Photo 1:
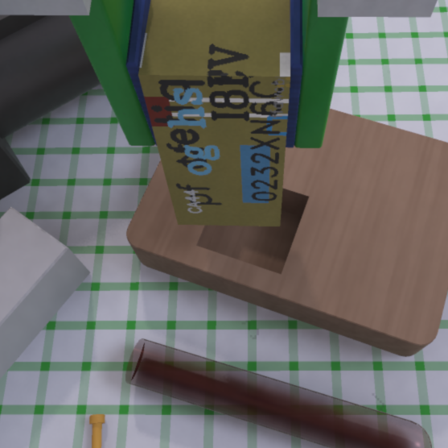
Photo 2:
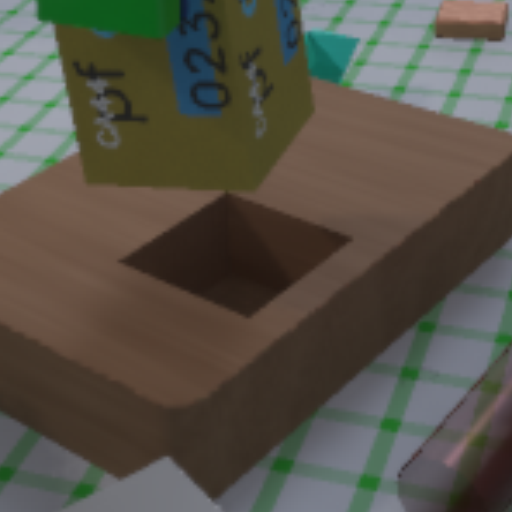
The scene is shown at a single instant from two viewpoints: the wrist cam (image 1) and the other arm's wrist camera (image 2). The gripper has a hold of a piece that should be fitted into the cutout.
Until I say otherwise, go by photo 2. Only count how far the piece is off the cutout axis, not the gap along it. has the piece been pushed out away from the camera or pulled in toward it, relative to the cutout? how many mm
pulled in toward the camera, 4.9 mm
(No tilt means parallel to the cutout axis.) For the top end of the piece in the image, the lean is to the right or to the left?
left
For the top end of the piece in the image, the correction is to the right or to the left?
right
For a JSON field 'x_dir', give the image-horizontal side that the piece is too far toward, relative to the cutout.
left
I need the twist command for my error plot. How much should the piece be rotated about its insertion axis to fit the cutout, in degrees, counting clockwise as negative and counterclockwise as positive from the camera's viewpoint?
-18°
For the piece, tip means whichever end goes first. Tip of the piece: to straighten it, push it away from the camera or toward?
Away
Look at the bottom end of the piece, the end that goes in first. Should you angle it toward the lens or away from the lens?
away
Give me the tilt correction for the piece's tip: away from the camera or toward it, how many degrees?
Away from the camera, 2°
